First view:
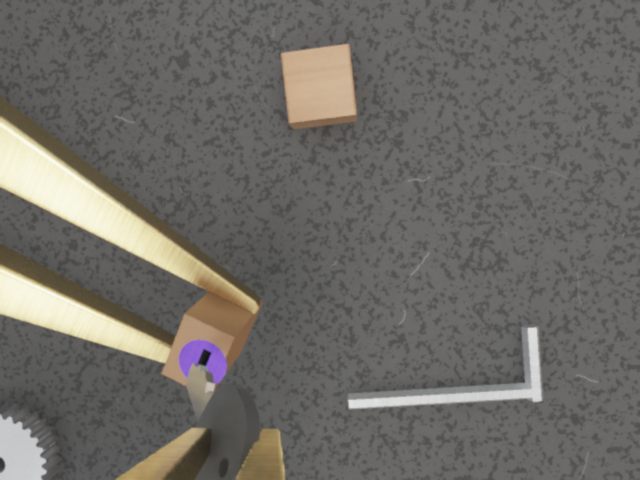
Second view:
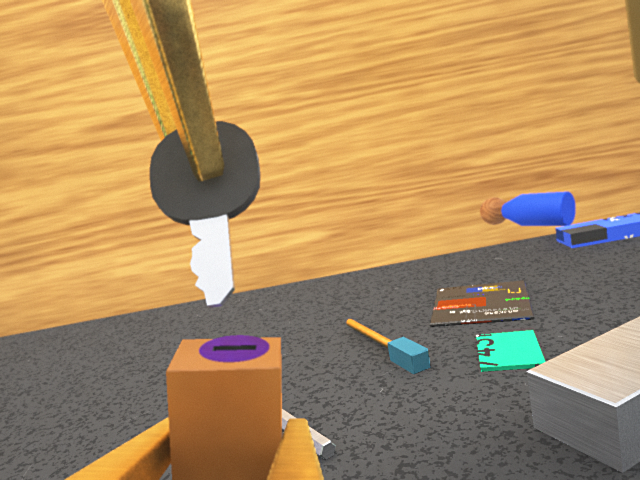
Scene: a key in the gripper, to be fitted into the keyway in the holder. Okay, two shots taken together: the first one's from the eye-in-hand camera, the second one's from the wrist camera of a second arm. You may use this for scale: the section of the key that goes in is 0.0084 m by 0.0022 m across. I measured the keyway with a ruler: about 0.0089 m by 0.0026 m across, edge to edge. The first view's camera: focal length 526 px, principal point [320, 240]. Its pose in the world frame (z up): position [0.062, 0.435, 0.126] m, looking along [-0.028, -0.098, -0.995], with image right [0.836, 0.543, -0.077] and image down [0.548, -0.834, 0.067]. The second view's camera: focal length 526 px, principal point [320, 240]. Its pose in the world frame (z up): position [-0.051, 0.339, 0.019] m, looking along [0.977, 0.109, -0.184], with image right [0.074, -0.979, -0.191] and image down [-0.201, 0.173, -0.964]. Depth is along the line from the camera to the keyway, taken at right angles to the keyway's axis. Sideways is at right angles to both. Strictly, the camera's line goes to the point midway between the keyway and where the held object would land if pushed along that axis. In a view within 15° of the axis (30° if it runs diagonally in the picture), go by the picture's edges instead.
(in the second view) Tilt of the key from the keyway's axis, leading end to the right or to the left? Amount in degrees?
2° right

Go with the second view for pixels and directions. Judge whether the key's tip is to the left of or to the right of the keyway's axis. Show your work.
Leading end at [214, 305], keyway at [234, 348]
Gap along the axis ≈ 9.1 mm
Pushed straight in, it lands at [216, 348]
Its miss has a component of 18.4 px to the left
Scale that way ≈ 4.94 px/mm
Offset = 18.4 / 4.94 = 3.7 mm
So: Left

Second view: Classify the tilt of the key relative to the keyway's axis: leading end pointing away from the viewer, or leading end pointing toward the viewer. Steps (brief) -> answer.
If it were straight, the key would be seen about 73° from end-on
It's seen about 106° from end-on
Its back end leans 106 - 73 = 33° away from the viewer, so its leading end points toward the viewer
So: Toward

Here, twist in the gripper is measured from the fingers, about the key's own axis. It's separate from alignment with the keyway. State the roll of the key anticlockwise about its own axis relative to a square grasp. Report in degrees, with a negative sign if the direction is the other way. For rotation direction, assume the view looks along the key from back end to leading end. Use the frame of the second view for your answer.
-32

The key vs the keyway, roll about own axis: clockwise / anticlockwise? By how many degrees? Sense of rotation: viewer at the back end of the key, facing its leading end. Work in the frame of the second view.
6° clockwise

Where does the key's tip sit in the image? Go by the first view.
[194, 367]

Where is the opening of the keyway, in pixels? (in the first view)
[202, 362]

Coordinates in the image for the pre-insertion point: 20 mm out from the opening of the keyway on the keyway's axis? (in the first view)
[172, 399]

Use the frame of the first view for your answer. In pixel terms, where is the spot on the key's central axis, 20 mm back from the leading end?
[211, 413]

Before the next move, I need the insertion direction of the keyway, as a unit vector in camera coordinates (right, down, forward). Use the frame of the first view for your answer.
[0.16, -0.23, 0.96]

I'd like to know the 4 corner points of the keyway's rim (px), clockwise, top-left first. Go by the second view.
[213, 346], [256, 345], [255, 350], [212, 351]

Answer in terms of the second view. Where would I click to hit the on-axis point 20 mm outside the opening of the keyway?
[231, 253]

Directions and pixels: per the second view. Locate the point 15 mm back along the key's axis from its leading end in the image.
[209, 237]

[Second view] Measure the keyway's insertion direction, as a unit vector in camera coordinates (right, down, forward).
[0.00, 0.98, 0.18]

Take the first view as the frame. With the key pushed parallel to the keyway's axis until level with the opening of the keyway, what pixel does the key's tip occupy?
[207, 352]

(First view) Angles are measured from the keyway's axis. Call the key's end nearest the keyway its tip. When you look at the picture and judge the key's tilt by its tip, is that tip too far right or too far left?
The tip is too far left.

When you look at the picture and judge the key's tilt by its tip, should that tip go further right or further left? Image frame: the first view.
The tip should go further right.
